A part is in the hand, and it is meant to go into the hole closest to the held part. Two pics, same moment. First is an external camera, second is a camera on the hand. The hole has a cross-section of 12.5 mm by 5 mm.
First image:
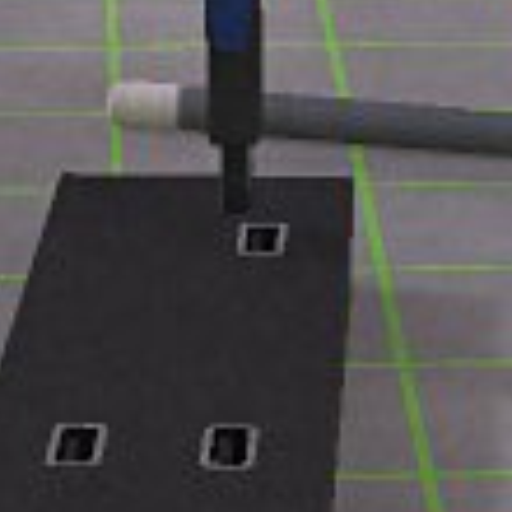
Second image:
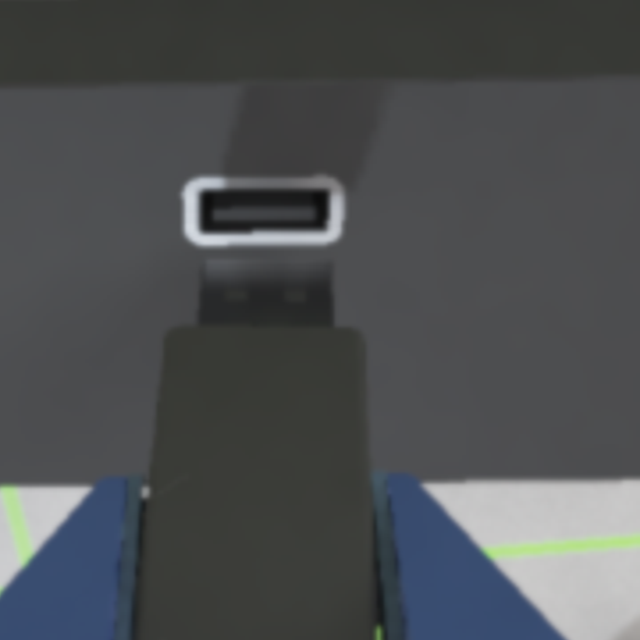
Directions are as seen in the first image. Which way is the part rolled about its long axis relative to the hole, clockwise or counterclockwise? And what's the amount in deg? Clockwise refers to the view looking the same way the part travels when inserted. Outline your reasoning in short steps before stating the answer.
Across its leading end, its midline runs from (223, 204) to (252, 204)
Matched to the hole, that would run from (223, 204) to (252, 204)
So it's rolled about 0°
Final answer: 0°
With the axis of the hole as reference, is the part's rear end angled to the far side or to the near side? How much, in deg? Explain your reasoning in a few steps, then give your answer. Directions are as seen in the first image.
If it were straight, the part would be seen about 71° from end-on
It's seen about 73° from end-on
Its rear end leans 73 - 71 = 2° to the far side, so its leading end points to the near side
Final answer: far side, 2°
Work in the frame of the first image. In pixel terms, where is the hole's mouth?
(261, 238)
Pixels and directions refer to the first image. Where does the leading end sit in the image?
(238, 204)
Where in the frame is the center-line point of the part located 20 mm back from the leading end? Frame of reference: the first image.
(235, 83)
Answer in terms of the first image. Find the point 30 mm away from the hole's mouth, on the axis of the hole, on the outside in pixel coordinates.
(261, 58)
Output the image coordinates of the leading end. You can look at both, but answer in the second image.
(267, 278)
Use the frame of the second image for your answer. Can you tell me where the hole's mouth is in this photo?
(263, 210)
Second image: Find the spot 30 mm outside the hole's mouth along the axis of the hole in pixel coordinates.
(268, 414)
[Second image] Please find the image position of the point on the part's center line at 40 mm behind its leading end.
(257, 599)
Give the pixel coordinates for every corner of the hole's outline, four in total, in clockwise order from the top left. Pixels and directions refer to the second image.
(196, 189), (330, 187), (329, 232), (197, 234)
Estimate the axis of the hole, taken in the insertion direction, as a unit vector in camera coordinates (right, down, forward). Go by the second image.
[0.00, -0.60, 0.80]
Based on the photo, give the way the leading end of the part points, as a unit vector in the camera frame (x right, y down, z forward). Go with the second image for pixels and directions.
[0.04, -0.62, 0.79]
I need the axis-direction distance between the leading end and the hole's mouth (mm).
5.7 mm
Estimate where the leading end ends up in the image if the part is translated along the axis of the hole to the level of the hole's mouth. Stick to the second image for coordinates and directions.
(266, 243)
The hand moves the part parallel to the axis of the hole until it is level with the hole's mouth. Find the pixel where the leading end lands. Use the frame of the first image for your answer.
(238, 238)
